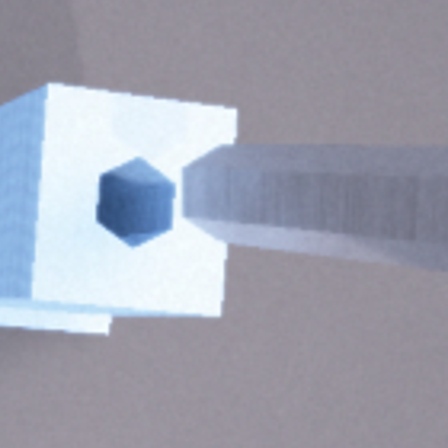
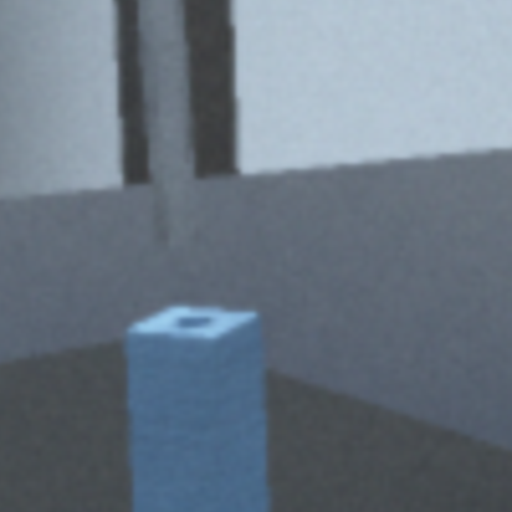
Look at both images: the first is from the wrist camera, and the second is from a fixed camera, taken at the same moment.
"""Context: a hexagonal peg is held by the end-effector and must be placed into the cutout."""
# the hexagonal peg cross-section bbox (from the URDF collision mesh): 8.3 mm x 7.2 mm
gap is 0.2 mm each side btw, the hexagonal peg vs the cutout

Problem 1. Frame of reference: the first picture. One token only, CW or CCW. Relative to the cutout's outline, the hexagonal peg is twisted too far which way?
CCW
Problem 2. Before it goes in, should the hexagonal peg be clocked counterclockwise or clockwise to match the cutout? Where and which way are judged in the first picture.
clockwise
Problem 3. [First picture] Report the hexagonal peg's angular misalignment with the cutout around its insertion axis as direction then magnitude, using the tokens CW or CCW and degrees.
CCW 5
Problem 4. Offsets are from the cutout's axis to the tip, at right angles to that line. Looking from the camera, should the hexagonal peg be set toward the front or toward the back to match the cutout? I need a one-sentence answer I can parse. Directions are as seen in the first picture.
It should be set toward the front.
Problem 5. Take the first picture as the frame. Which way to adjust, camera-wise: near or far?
Near.
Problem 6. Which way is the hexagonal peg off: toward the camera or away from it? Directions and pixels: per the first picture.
Away from the camera, 2.6 mm.
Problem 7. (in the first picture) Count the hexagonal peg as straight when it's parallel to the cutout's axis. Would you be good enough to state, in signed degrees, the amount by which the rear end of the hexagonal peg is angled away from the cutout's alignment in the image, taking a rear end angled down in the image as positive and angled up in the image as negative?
+6°
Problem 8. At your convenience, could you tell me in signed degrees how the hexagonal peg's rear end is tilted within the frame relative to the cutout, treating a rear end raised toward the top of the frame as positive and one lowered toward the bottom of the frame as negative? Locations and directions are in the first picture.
-6°
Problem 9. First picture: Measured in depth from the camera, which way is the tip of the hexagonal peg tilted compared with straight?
Toward the camera
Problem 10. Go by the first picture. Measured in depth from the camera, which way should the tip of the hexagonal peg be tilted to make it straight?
Away from the camera
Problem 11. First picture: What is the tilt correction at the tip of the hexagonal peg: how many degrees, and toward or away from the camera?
3° away from the camera
